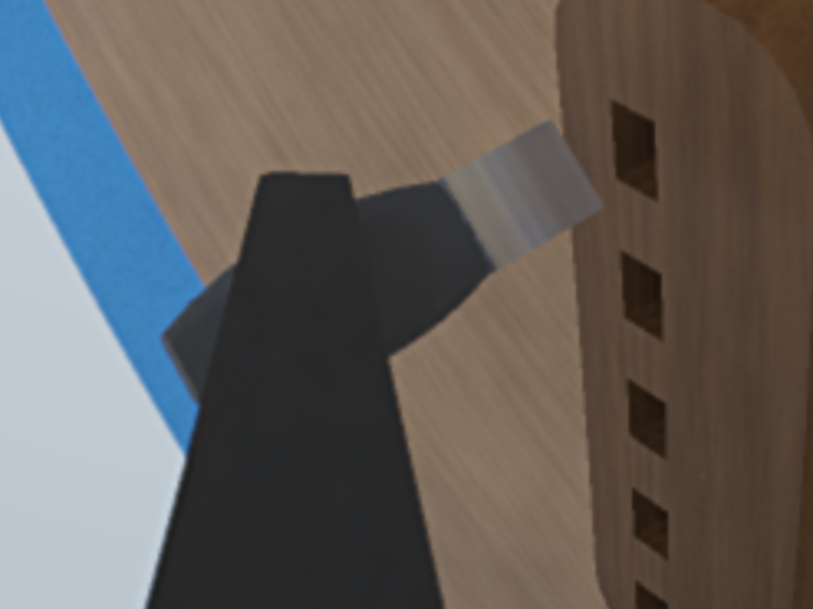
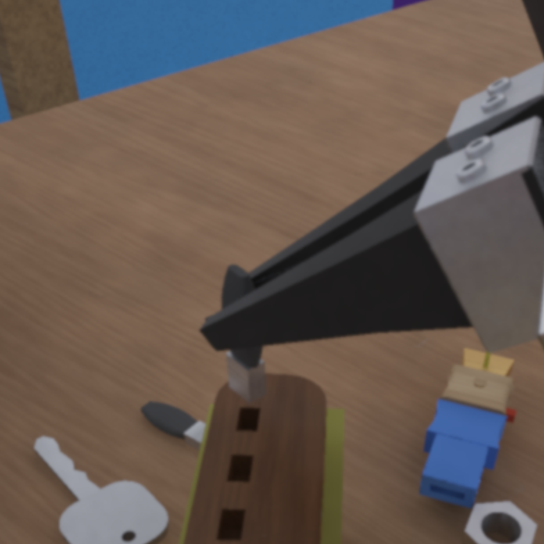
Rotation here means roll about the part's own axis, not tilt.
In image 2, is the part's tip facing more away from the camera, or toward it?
away
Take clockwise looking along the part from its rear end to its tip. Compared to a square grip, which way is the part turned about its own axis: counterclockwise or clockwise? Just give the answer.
clockwise
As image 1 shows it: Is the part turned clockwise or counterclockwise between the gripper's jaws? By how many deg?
32° clockwise
